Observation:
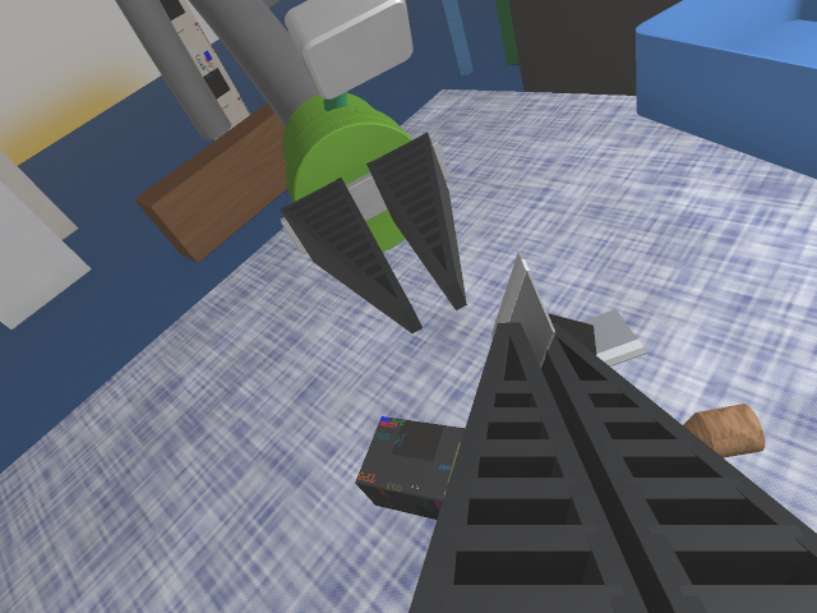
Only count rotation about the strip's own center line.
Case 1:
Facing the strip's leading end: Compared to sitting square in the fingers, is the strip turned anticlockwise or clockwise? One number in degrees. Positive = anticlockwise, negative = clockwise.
+10
